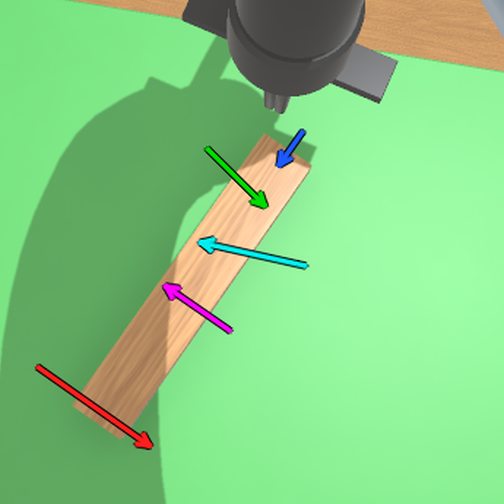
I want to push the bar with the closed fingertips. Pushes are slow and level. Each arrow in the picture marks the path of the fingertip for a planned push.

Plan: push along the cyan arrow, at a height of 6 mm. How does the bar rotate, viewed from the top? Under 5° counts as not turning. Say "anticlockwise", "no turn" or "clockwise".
anticlockwise
